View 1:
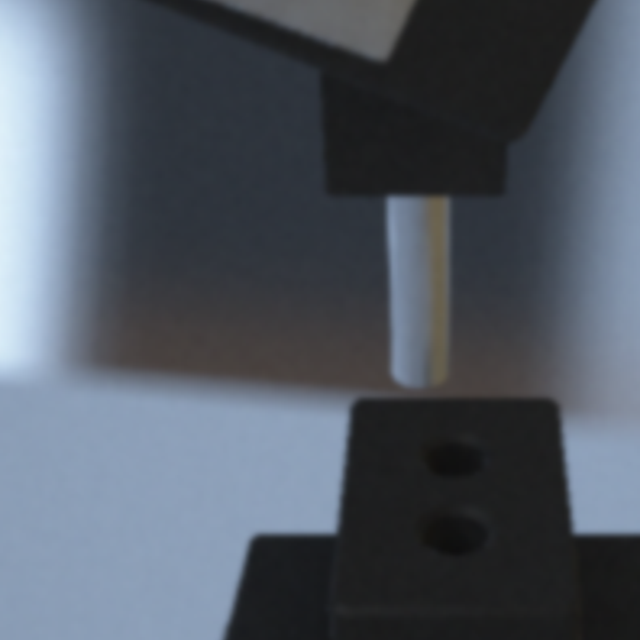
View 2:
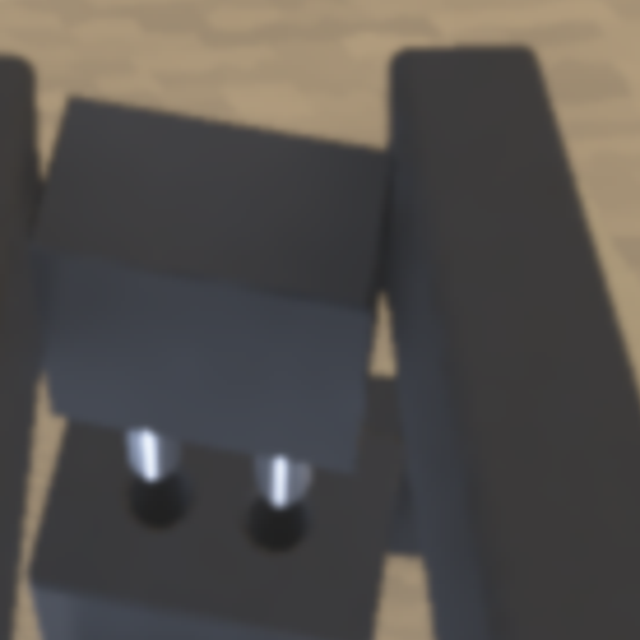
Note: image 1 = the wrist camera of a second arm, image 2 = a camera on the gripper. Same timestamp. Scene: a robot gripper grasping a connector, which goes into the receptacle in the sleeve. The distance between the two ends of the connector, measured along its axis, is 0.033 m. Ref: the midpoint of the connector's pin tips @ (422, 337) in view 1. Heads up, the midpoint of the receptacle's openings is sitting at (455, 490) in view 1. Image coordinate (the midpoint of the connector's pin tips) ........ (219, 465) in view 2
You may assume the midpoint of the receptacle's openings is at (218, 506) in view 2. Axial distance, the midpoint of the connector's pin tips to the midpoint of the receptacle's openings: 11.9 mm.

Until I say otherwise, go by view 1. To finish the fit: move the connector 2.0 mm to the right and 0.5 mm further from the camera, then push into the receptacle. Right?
Yes. It's already straight, so go ahead.
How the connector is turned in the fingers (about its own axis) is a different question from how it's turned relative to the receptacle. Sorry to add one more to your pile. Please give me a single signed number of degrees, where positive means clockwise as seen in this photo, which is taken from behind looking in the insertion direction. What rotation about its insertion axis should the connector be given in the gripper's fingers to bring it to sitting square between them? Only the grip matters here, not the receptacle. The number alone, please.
-13
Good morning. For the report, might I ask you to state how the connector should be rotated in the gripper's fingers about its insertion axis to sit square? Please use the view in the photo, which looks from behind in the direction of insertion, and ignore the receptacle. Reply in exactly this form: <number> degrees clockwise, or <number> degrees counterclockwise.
13 degrees counterclockwise
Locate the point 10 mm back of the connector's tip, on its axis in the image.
(420, 184)
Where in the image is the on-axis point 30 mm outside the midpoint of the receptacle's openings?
(455, 41)
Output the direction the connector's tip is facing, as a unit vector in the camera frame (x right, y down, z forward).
[0.00, 0.84, 0.54]
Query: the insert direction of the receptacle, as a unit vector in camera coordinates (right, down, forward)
[0.00, 0.84, 0.55]
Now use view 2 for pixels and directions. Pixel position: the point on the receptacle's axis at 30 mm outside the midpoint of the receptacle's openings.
(213, 297)
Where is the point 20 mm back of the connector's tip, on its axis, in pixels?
(215, 315)
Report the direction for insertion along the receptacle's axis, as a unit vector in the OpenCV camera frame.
[0.01, 0.64, 0.77]
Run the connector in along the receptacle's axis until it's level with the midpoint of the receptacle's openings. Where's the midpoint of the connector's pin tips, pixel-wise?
(220, 537)
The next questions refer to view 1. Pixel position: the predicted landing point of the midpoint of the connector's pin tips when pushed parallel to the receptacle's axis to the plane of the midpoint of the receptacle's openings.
(424, 496)
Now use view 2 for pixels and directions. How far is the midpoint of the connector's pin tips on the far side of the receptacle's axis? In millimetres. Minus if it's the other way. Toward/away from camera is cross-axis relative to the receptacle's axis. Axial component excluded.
-2.0
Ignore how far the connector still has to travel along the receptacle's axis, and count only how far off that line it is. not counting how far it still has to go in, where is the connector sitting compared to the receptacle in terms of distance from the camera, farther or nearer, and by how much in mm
nearer, 2.0 mm
